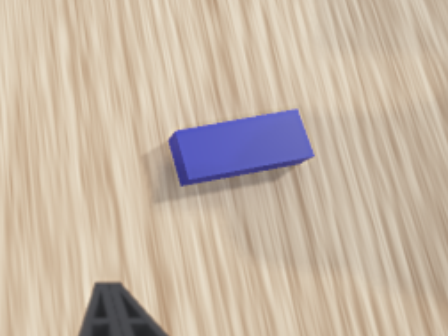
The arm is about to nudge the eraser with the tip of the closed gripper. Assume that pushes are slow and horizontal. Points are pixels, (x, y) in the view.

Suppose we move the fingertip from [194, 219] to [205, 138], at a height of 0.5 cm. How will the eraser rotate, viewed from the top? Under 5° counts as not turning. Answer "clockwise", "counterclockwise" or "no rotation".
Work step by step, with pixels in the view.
In the view, it goes mostly up.
The center of mass is at [238, 147].
The push's line passes left of the center of mass.
Pushing up, left of the center of mass, turns it clockwise.
Answer: clockwise
